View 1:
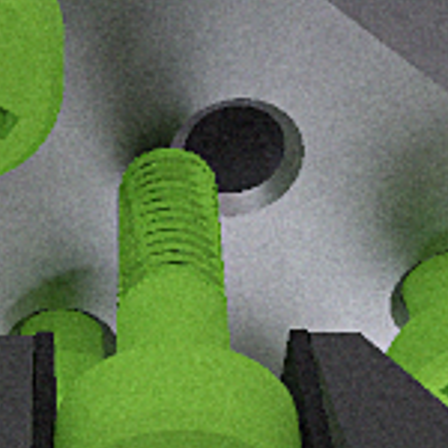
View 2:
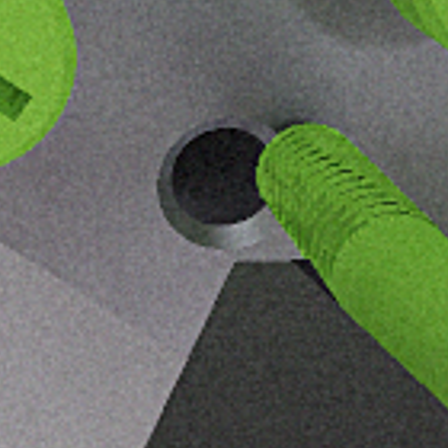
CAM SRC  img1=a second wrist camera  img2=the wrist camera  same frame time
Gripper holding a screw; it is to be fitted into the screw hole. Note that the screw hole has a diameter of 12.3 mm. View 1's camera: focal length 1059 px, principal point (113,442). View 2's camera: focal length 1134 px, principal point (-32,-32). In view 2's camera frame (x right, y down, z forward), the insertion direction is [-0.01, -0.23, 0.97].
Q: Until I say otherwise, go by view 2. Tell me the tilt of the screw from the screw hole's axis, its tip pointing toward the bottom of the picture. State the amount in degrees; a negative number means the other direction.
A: 0

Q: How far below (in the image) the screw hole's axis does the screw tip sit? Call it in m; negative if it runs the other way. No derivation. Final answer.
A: -0.0026

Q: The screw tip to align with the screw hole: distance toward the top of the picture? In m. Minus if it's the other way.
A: -0.0026

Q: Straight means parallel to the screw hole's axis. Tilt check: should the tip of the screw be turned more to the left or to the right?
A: right

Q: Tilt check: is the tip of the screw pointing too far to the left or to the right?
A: left
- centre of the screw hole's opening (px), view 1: (235,159)
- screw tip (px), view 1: (167,188)
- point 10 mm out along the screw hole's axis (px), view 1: (244,209)
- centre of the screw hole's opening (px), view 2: (228,184)
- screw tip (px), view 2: (305,170)
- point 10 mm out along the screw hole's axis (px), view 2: (250,223)
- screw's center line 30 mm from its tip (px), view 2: (424,310)
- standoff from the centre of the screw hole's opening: 0.0022 m
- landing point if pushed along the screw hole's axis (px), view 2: (300,162)
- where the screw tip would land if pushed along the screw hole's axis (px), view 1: (166,178)
